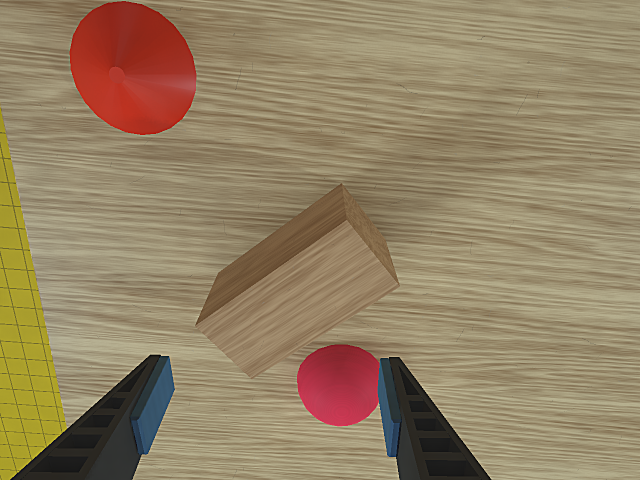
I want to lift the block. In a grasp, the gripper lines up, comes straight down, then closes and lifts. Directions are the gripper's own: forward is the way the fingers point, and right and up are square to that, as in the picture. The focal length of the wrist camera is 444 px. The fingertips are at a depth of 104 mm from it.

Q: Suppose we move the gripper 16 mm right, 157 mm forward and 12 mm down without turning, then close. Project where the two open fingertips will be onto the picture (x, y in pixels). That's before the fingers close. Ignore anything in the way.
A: (289, 198) and (373, 199)

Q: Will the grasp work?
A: No
